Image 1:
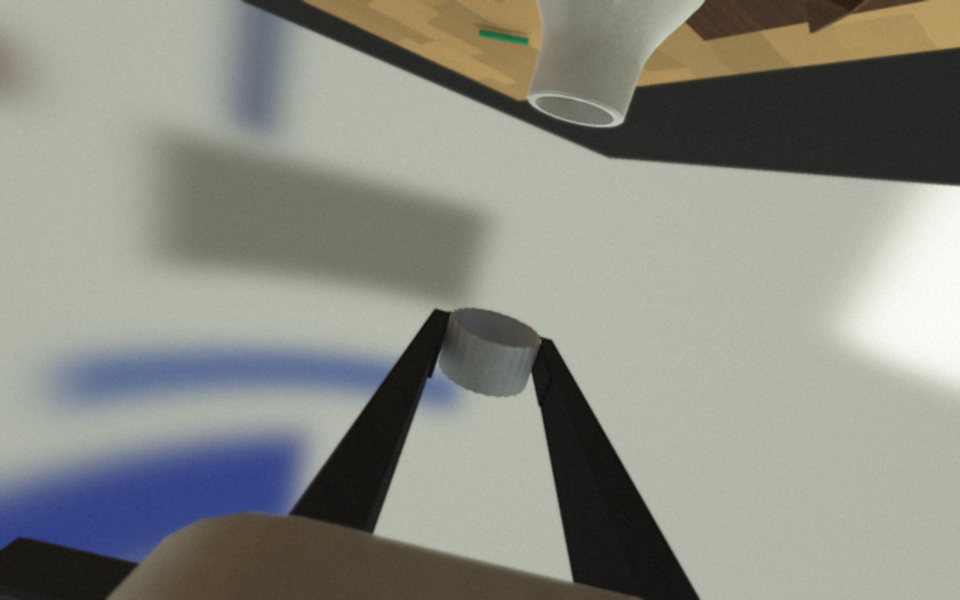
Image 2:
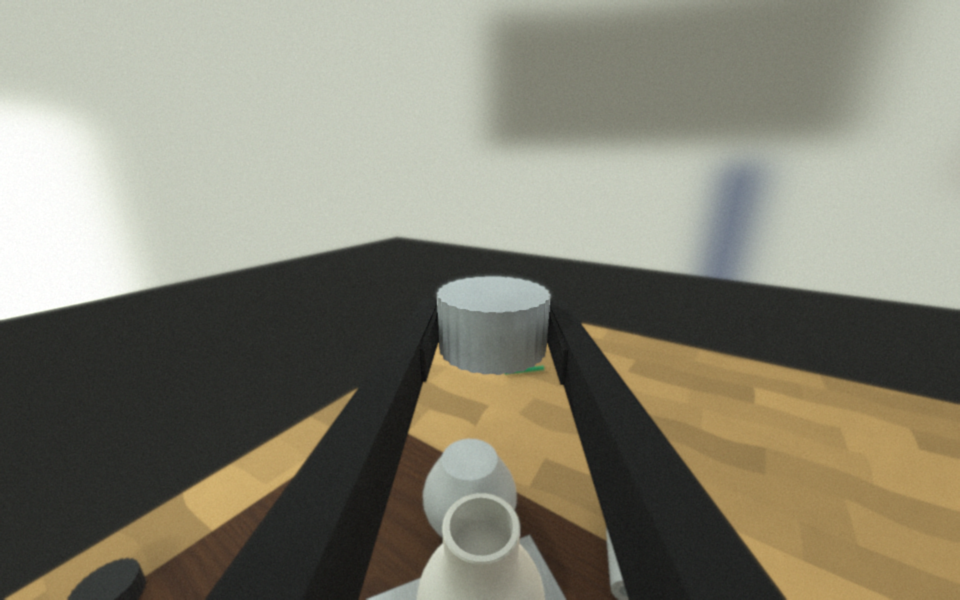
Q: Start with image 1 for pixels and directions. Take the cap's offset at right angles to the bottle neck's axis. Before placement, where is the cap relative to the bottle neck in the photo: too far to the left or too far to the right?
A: It's too far to the left.
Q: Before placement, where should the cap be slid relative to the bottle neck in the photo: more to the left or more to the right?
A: It should be slid more to the right.
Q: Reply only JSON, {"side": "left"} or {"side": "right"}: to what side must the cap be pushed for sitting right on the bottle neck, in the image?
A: {"side": "right"}
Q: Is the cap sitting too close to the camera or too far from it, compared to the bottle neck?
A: Too far
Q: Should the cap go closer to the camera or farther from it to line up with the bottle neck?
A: Closer
